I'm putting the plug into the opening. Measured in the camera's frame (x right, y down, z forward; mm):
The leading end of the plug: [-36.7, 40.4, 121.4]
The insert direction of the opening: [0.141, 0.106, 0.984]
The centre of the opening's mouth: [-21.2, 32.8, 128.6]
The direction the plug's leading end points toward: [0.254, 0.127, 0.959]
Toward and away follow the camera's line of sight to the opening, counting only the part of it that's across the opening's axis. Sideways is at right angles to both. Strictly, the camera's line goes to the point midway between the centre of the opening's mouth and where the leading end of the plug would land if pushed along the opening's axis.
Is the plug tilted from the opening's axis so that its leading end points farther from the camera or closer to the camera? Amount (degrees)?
closer, 5°
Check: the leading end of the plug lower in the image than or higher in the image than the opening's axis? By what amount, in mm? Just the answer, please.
lower, 1 mm
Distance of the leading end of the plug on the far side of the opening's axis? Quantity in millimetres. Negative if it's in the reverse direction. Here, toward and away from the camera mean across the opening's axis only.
+17
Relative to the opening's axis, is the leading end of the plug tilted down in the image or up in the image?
down
